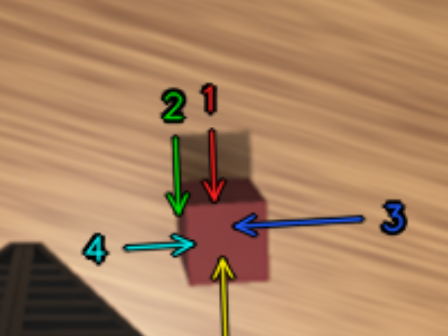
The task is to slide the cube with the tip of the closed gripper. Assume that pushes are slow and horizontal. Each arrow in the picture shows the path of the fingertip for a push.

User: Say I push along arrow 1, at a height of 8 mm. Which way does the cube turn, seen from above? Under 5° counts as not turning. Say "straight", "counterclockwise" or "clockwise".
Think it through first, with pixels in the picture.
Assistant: The push goes from (211, 131) to (214, 199).
In the picture, it goes mostly down.
The center of mass is at (220, 229). Projected to the push's height, it's at (217, 222).
The push's line passes through the center of mass.
Pushing down, through the center of mass, slides it with almost no turn.
Answer: straight
